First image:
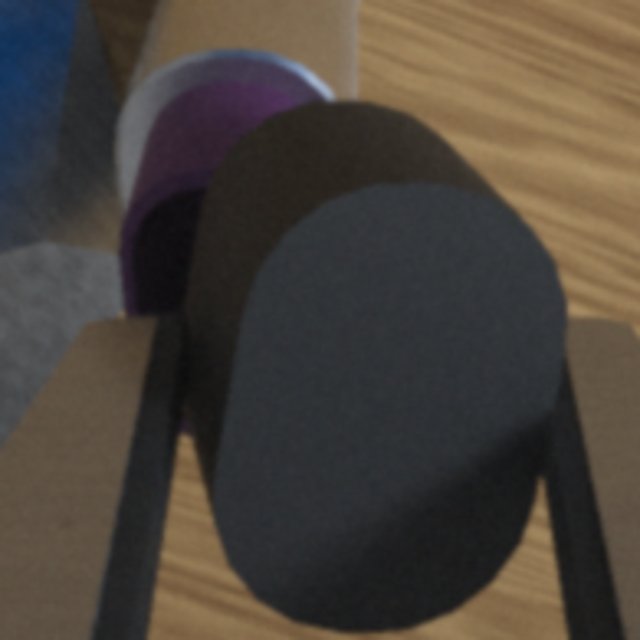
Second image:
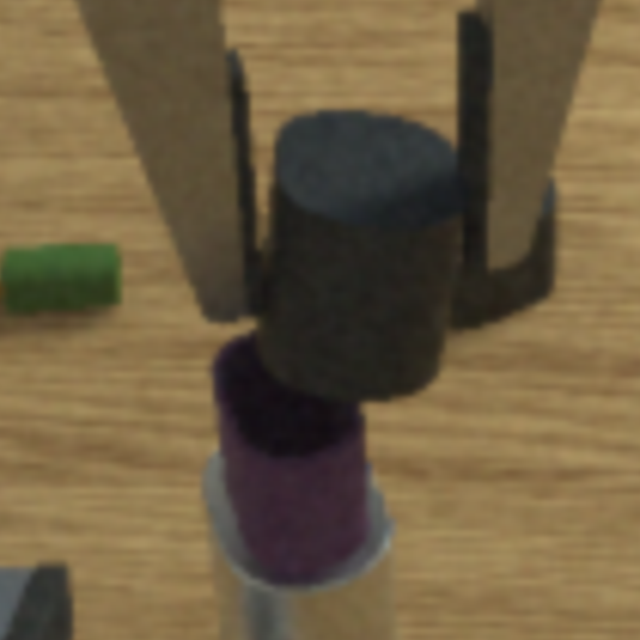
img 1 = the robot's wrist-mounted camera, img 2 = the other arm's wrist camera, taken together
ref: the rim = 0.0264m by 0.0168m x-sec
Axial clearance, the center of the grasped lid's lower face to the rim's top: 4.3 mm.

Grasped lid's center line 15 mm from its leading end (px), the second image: [361, 231]
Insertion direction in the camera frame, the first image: [0.00, -0.31, 0.95]
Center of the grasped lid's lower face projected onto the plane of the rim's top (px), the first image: [328, 267]
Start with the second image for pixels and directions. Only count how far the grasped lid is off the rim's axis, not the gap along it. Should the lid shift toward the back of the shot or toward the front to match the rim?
Toward the front
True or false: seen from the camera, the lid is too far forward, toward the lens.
False
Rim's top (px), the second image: [286, 392]
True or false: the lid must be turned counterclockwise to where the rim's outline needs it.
True
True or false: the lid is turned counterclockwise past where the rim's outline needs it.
False
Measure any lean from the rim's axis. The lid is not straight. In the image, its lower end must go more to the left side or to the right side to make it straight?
right
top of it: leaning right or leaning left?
right
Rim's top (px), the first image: [221, 309]
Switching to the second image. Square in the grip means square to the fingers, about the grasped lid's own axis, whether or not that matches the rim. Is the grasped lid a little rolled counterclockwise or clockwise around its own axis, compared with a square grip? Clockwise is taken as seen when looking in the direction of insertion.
Clockwise
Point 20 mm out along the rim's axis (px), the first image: [201, 442]
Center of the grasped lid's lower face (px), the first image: [327, 292]
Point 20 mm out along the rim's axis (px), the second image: [276, 273]
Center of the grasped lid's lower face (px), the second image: [347, 333]
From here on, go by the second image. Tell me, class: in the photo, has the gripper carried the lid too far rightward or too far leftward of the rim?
It has carried it too far rightward.
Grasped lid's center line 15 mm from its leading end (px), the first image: [364, 361]
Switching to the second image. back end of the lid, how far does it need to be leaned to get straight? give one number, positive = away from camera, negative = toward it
-11°
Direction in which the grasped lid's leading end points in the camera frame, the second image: [-0.15, 0.90, 0.41]
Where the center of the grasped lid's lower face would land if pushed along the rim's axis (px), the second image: [348, 357]
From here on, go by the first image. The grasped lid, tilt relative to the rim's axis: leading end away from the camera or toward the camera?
Away
